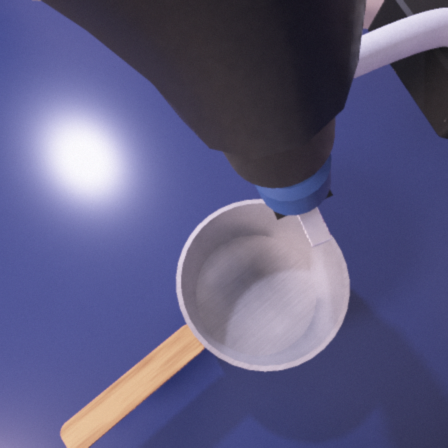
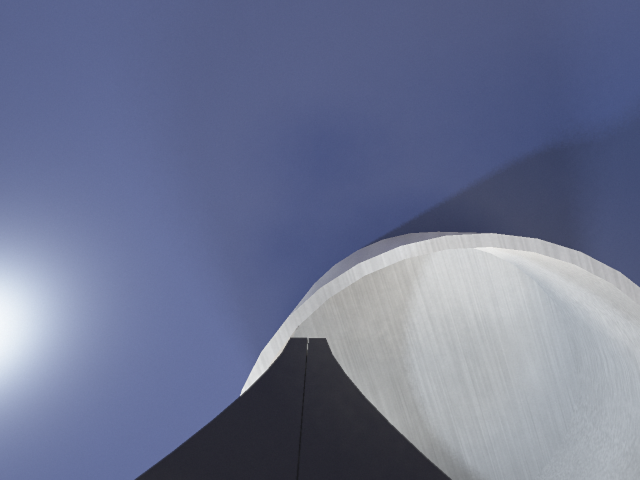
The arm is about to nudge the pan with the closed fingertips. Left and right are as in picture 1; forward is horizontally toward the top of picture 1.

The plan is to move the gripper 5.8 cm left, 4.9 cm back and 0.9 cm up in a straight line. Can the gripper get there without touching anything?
Yes
